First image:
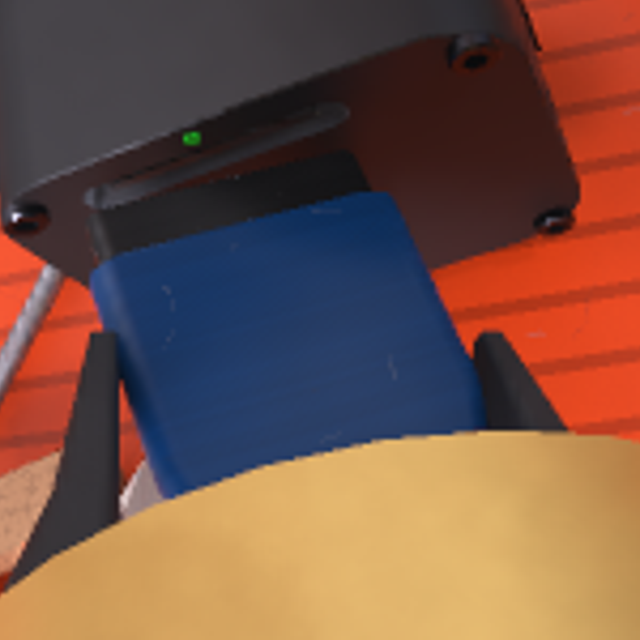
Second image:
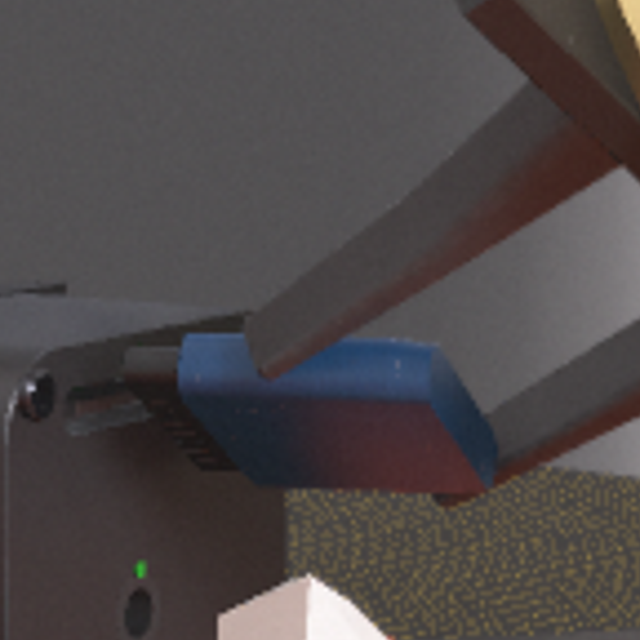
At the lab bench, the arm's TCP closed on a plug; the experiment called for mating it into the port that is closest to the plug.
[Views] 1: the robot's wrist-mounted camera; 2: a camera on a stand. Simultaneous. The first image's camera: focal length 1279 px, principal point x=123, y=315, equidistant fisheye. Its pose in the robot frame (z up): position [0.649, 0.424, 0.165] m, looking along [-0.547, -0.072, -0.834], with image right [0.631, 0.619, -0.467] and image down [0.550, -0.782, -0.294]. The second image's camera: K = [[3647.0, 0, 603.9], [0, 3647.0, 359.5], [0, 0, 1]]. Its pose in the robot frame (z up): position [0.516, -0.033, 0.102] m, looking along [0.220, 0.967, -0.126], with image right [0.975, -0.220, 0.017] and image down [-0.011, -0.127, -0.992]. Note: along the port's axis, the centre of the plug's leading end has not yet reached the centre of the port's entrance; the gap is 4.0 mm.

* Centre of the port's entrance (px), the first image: x=212, y=157
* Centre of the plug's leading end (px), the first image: x=222, y=190
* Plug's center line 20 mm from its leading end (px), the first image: x=279, y=328
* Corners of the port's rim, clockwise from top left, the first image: x=75, y=195, x=337, y=97, x=353, y=119, x=99, y=212
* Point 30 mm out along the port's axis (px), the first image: x=254, y=387
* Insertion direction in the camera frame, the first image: [-0.13, -0.91, 0.39]
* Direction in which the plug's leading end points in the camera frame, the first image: [-0.29, -0.83, 0.48]
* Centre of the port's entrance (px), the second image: x=138, y=397
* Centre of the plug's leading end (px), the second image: x=165, y=410
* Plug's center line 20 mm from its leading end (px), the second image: x=313, y=414
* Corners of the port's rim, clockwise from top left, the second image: x=64, y=389, x=208, y=359, x=207, y=404, x=64, y=437
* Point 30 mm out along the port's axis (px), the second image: x=343, y=414
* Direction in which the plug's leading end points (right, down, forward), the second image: [-0.97, -0.03, 0.23]
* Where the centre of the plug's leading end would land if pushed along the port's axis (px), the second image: x=138, y=407
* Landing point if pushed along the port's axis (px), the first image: x=216, y=161
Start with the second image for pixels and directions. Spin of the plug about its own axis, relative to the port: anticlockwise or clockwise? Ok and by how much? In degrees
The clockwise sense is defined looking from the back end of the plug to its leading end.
29° clockwise
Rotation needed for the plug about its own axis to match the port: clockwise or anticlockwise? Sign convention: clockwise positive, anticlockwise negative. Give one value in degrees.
-29
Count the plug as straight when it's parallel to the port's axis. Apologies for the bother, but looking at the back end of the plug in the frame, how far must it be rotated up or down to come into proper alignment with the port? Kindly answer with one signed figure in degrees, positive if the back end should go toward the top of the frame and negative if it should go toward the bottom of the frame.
-3°
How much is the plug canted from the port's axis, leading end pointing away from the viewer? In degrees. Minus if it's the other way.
-11
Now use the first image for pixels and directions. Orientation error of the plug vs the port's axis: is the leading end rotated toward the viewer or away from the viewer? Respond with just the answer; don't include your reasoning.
Away
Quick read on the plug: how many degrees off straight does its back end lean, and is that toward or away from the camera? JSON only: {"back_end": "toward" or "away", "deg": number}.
{"back_end": "toward", "deg": 5}
